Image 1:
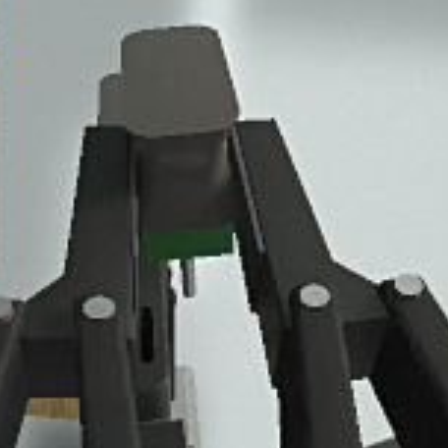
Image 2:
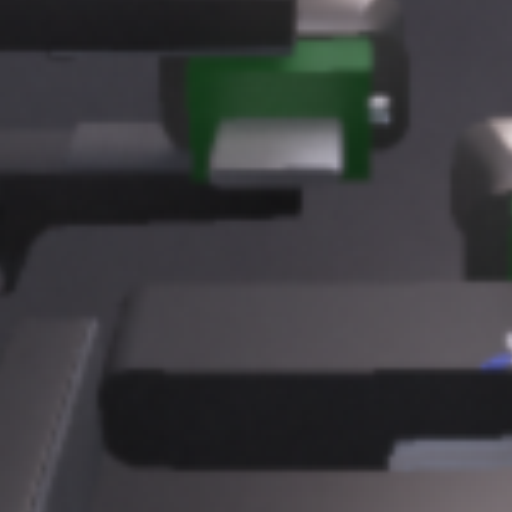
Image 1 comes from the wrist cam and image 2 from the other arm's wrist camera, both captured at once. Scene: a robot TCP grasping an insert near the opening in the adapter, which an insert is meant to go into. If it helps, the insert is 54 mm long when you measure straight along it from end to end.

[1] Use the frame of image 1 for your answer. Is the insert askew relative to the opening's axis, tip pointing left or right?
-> right
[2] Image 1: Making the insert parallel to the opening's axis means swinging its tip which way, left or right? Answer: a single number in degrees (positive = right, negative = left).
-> -2
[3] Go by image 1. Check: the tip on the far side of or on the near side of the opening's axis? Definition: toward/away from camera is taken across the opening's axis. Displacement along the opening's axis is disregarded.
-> far side
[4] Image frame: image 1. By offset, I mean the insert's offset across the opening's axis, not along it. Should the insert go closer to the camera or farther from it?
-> Closer
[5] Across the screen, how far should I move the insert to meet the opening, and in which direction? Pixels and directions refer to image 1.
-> 9.9 mm to the left
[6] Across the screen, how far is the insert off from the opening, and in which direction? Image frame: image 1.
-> 9.9 mm to the right
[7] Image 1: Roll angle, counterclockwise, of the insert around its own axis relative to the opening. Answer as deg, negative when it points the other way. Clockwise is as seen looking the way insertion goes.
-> 0
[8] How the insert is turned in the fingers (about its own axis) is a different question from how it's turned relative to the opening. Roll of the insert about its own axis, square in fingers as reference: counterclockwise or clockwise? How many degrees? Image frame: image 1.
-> 0°
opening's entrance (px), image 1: (146, 333)
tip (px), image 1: (187, 270)
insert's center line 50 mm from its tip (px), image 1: (176, 92)
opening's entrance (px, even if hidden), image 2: (254, 315)
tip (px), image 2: (274, 176)
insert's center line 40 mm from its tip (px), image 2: (286, 75)
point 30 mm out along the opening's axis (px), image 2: (266, 205)
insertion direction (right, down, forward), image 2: [-0.03, 0.34, -0.94]
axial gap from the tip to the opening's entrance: 20.3 mm
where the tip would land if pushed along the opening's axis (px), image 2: (266, 250)
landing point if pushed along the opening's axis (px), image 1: (186, 325)
